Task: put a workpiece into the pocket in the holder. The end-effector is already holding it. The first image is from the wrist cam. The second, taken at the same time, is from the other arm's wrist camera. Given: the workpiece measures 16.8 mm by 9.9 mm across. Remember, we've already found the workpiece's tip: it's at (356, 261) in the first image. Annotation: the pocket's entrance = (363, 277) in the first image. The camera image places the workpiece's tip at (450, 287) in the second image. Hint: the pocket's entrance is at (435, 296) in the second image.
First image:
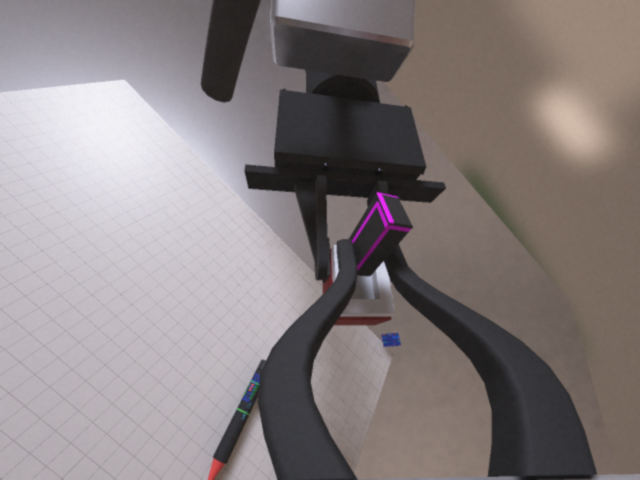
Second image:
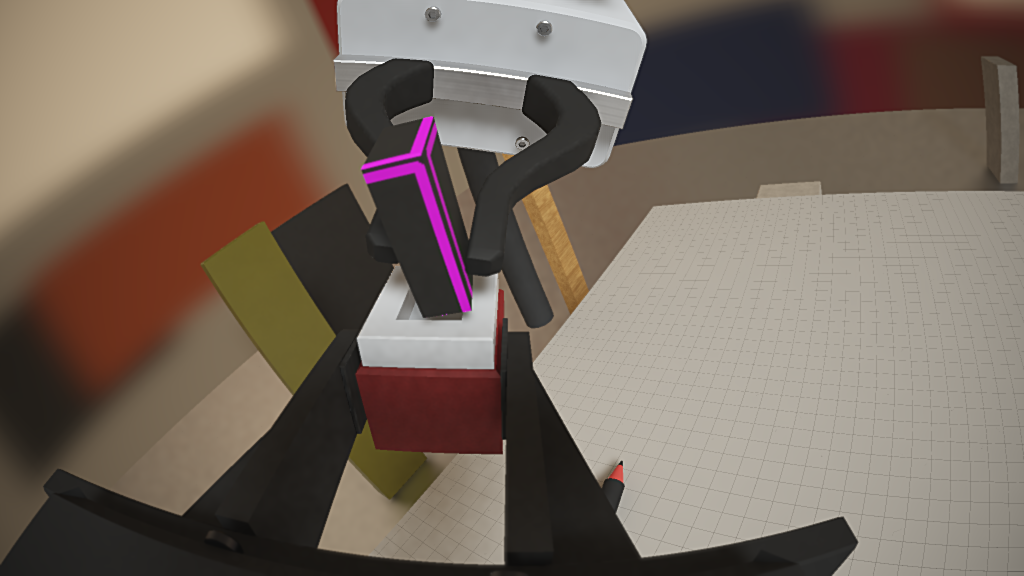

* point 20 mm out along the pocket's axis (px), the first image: (378, 262)
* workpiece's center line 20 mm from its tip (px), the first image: (376, 233)
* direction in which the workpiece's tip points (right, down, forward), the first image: [-0.30, 0.65, 0.70]
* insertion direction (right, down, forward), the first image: [-0.14, 0.45, 0.88]
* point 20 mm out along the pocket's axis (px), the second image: (429, 211)
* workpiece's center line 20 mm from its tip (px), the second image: (422, 206)
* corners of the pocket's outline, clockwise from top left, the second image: (414, 276), (470, 276), (461, 320), (395, 319)
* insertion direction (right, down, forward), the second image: [0.00, 0.89, 0.46]
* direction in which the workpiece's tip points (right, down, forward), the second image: [0.17, 0.73, 0.66]
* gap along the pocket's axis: 5.5 mm
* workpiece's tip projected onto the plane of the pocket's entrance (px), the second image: (451, 309)
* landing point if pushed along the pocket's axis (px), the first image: (353, 265)

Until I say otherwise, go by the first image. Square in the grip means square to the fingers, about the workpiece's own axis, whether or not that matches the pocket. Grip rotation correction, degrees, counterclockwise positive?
-5°

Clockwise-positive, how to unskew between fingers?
+5°

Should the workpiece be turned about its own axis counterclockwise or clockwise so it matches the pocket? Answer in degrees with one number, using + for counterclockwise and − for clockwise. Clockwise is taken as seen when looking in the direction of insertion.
-1

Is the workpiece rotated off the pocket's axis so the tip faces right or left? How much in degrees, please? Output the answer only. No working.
10° left

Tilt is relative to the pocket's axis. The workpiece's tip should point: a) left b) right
b

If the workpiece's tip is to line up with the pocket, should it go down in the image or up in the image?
down

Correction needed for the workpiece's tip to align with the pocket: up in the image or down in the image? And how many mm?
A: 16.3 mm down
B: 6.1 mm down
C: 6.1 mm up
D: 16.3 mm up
B

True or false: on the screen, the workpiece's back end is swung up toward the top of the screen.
True

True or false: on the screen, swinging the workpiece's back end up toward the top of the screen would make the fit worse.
True

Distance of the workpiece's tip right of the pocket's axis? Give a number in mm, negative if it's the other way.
-4.6

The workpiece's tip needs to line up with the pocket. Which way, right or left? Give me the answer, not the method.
right

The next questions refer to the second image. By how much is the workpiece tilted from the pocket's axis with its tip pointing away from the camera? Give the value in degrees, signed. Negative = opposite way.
13

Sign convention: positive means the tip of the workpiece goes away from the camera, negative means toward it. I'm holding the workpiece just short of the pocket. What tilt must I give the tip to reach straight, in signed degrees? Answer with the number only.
-13
